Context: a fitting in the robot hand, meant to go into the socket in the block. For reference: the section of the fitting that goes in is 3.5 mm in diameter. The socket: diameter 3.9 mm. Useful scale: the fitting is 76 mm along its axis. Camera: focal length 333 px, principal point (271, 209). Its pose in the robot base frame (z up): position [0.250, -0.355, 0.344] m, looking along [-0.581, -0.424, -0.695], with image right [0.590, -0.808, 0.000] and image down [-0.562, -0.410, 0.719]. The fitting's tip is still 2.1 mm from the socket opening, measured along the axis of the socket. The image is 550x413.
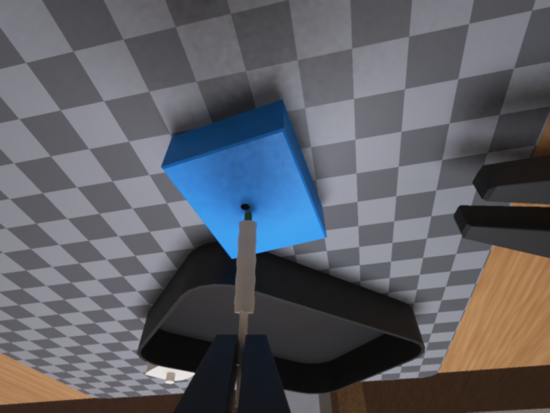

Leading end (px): (248, 212)
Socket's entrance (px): (245, 206)
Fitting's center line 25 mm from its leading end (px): (246, 267)
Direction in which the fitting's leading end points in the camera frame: [0.01, -0.92, 0.39]
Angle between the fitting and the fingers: 45°
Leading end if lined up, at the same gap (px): (244, 210)
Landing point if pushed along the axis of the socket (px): (248, 209)
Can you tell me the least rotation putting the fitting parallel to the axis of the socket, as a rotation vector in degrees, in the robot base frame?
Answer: [-12, 17, 0]
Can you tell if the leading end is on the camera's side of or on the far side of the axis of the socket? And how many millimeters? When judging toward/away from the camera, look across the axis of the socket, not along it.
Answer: 1.5 mm to the far side
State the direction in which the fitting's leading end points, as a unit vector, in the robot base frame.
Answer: [0.30, 0.20, -0.93]
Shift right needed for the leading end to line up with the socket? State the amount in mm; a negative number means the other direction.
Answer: -1.7
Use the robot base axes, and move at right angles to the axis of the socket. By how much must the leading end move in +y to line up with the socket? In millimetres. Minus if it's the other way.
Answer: 2.2
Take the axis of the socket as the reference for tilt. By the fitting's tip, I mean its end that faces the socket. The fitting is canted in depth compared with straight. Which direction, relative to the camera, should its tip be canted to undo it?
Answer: Away from the camera
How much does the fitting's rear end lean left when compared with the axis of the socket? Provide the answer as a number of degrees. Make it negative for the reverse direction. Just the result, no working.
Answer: -1
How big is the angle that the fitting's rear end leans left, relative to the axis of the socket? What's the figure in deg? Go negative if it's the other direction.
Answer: -1
